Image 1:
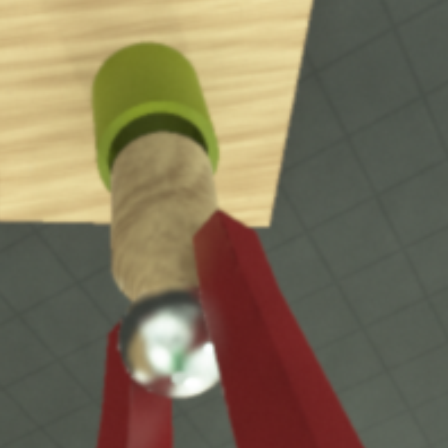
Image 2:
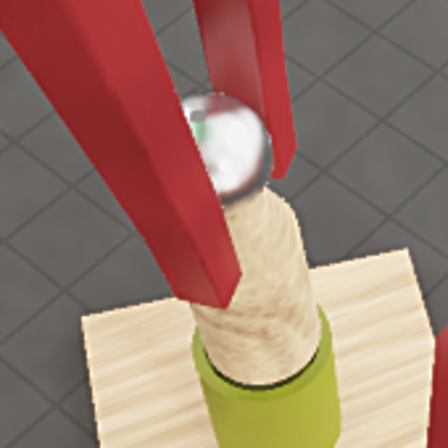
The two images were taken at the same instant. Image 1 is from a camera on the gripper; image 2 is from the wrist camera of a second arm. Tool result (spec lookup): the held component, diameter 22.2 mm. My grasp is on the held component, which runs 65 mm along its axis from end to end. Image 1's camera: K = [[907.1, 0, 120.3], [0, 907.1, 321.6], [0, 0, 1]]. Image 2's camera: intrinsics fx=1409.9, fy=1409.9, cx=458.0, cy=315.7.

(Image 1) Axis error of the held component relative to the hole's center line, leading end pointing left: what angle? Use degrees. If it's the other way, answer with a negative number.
-3
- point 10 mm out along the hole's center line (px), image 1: [162, 181]
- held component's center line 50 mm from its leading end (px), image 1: [174, 320]
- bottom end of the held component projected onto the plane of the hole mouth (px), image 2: [266, 348]
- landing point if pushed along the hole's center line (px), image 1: [159, 166]
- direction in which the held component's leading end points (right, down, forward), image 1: [-0.01, -0.62, 0.78]
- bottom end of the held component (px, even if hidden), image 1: [161, 177]
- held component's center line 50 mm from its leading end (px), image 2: [215, 176]
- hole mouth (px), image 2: [261, 341]
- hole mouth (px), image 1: [158, 158]
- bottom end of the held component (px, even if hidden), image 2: [263, 334]
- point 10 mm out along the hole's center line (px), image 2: [256, 313]
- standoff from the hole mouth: 5.1 mm
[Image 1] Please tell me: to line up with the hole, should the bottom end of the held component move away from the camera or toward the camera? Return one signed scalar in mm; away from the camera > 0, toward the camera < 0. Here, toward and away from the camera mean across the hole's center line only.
-2.0
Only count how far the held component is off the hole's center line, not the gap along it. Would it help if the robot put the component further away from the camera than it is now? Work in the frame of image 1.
No
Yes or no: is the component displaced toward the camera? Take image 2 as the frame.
Yes
